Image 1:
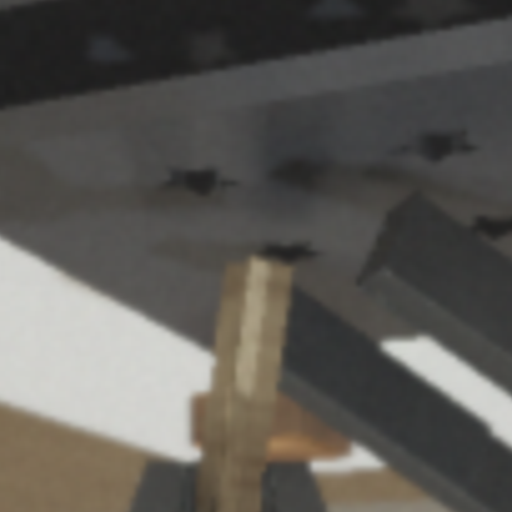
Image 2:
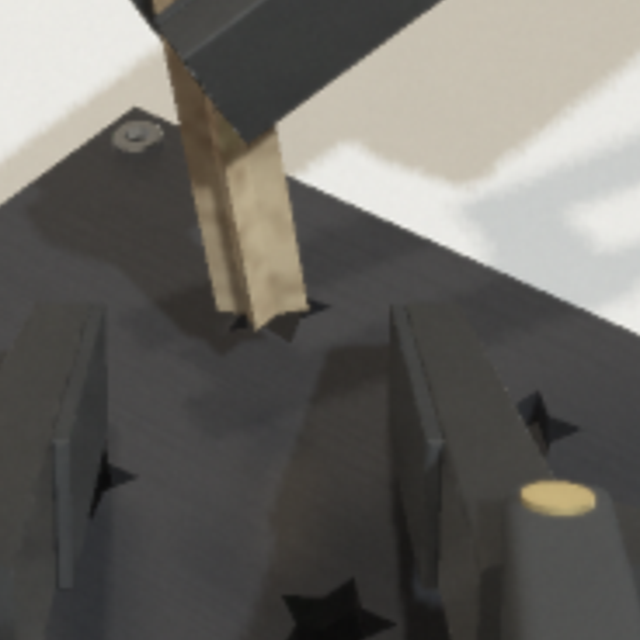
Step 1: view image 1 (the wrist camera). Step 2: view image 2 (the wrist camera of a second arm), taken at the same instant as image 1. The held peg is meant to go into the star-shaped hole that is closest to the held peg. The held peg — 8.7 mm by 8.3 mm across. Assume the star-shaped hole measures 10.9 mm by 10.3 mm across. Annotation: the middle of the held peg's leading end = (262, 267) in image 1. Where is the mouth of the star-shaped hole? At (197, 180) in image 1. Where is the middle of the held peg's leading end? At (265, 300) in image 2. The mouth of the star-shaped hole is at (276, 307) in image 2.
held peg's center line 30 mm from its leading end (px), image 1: (230, 506)
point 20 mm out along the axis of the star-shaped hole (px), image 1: (194, 341)
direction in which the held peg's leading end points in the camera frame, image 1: [0.13, -0.99, 0.06]
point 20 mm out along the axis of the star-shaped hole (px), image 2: (264, 149)
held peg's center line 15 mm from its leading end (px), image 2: (240, 167)
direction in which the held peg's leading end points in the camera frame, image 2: [0.14, 0.75, 0.65]
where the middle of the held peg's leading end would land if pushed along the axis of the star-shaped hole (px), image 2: (270, 370)
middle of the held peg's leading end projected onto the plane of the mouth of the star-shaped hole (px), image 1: (263, 195)

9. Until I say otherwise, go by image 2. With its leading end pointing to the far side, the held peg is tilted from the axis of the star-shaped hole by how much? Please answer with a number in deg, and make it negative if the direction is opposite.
-5

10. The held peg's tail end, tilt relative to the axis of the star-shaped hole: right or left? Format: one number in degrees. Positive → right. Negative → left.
-5

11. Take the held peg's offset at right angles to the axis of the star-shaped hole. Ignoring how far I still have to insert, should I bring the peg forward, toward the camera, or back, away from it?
I should bring it back.

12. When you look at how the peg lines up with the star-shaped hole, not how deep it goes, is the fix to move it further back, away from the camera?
Yes

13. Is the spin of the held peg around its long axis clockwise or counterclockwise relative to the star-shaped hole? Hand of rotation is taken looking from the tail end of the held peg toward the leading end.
clockwise

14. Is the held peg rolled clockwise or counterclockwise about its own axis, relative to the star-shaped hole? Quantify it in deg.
clockwise, 24°

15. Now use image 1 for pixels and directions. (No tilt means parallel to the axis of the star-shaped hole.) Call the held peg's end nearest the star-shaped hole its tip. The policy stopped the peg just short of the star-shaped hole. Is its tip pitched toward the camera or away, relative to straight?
Its tip is pitched toward the camera.

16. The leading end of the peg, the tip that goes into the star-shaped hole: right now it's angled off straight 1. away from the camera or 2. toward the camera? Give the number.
2
